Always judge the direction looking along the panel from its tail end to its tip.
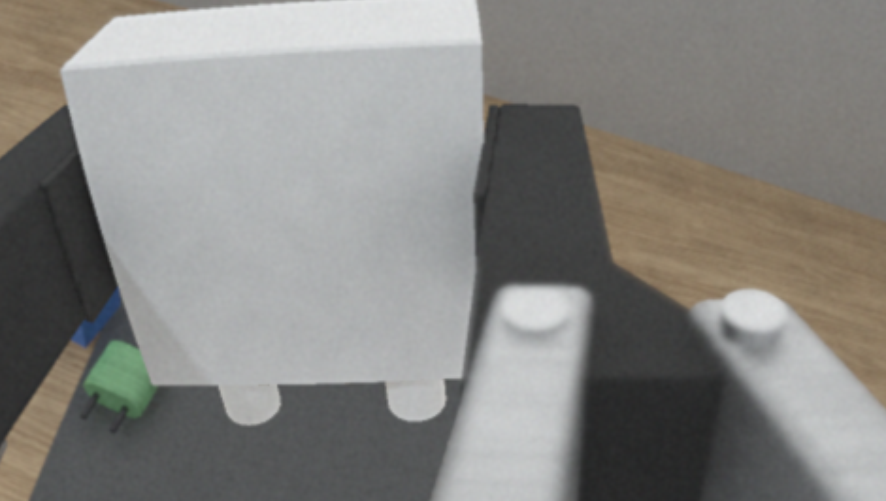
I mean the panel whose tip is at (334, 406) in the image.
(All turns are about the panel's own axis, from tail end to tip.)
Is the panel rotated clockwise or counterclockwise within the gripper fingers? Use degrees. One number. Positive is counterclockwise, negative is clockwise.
7
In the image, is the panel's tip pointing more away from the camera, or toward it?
Away
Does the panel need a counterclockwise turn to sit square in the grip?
No
